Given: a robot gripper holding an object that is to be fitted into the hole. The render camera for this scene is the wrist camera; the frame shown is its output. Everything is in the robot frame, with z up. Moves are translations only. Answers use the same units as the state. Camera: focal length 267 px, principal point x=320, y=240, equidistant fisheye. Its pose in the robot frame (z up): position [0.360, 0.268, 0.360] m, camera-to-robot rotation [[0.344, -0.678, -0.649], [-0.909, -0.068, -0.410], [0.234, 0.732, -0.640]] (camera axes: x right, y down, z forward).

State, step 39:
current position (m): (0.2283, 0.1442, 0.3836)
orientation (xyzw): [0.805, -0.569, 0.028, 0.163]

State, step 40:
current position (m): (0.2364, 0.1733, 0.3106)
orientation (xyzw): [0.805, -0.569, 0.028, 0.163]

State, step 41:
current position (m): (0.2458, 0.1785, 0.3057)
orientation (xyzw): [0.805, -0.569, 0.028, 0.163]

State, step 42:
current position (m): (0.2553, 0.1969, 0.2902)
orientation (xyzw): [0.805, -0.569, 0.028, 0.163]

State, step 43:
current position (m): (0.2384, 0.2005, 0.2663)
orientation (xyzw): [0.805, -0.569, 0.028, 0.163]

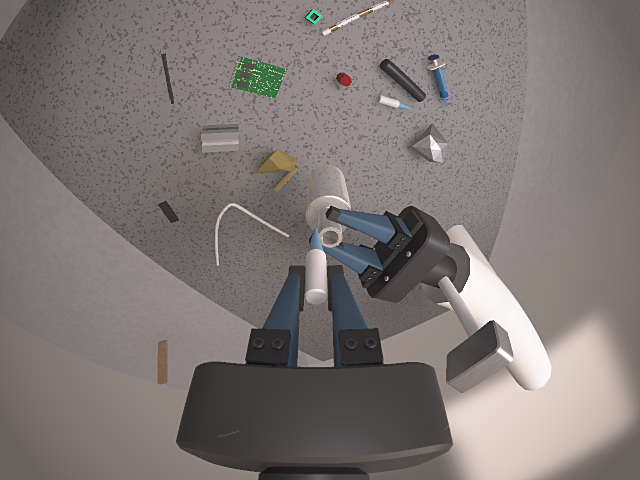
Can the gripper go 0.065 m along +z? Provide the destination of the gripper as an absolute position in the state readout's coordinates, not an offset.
(0.2384, 0.2005, 0.3313)
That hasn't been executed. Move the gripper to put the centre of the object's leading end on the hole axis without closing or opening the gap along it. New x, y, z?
(0.2282, 0.1854, 0.2725)
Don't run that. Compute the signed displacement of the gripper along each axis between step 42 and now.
(-0.0169, 0.0036, -0.0239)
